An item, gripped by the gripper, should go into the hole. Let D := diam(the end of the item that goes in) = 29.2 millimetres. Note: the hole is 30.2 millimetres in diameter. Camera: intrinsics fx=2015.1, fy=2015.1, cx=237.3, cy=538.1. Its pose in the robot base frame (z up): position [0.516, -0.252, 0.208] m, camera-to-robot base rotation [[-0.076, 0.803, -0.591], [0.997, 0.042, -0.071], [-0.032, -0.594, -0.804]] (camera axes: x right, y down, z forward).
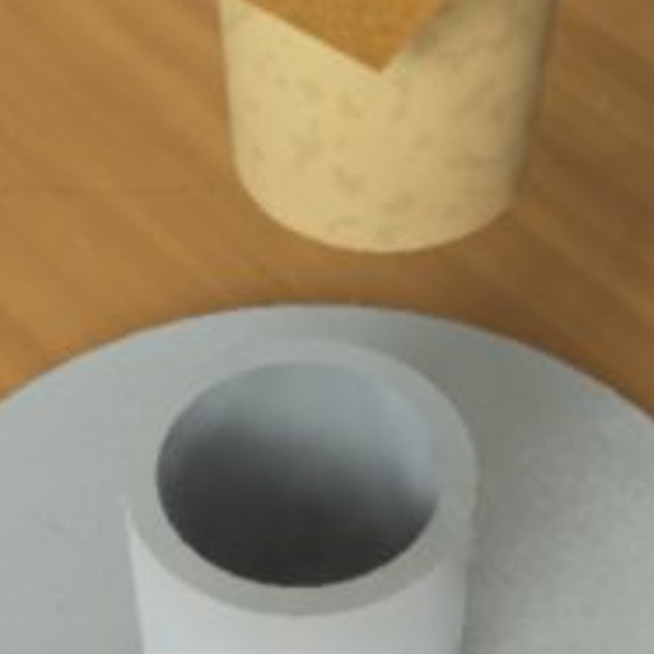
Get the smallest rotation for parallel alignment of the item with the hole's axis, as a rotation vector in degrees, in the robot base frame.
[0, 0, 0]

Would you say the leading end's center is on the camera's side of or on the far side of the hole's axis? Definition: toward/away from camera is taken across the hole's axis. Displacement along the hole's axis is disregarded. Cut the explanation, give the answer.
Far side

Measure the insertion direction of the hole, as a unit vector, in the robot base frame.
[0.00, 0.00, -1.00]

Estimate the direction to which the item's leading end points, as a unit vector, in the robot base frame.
[0.00, 0.00, -1.00]

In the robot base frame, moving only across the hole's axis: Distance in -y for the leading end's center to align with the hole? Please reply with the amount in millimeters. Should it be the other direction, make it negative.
7

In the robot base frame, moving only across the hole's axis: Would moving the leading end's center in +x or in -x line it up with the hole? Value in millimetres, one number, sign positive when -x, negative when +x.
-10

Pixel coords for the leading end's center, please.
(382, 144)

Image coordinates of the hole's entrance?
(299, 470)

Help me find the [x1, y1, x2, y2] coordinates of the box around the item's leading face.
[234, 46, 532, 251]

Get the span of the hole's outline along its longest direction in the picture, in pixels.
287

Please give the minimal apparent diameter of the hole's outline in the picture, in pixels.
224

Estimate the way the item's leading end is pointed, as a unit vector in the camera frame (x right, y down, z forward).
[0.03, 0.59, 0.80]

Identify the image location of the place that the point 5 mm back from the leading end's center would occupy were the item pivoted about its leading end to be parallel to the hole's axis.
(384, 102)

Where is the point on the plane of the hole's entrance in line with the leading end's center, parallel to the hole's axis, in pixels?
(374, 400)
